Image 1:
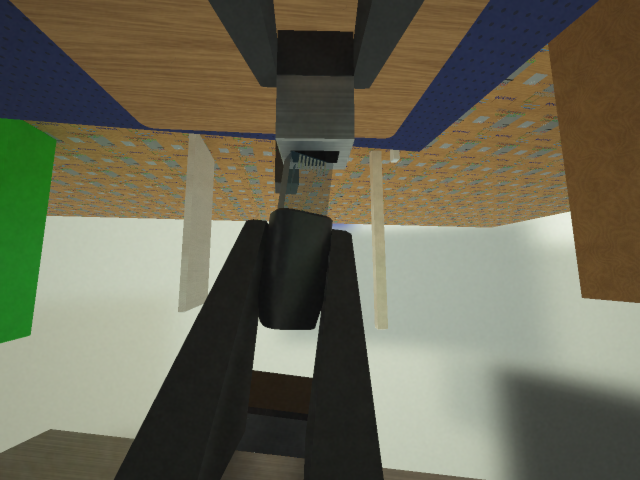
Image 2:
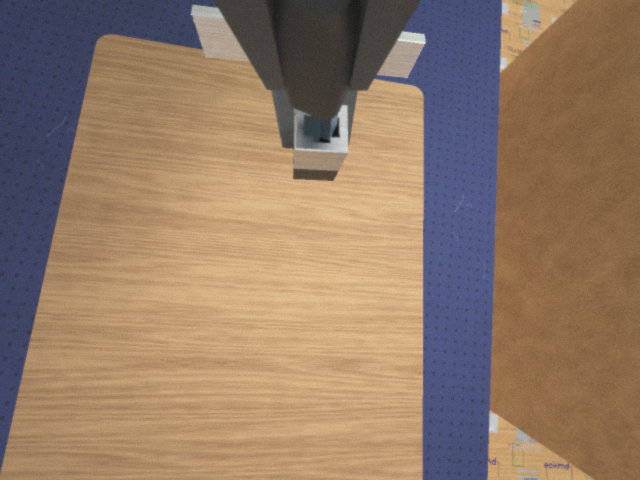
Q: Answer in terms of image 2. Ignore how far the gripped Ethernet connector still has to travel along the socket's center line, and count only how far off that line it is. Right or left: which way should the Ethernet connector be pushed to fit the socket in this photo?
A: It should be pushed to the right.
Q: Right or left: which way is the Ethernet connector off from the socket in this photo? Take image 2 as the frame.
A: It's off to the left.
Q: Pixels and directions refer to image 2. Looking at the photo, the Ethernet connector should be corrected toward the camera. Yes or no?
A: No
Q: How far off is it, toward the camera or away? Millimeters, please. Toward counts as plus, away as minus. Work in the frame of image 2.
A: +0.9 mm
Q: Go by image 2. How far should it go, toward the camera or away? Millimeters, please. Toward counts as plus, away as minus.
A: -0.9 mm
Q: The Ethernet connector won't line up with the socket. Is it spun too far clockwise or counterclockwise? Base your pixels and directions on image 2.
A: It's spun 23.0° too far clockwise.
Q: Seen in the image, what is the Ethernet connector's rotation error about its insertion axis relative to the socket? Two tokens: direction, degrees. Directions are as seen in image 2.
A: clockwise 23.0
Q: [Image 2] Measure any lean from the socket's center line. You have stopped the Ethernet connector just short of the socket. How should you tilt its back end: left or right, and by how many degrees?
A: Right, 6.8°
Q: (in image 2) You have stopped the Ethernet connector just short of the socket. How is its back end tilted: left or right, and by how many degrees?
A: Left, 6.8°
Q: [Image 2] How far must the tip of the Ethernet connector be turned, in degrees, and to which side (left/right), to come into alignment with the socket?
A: 6.8 degrees, left
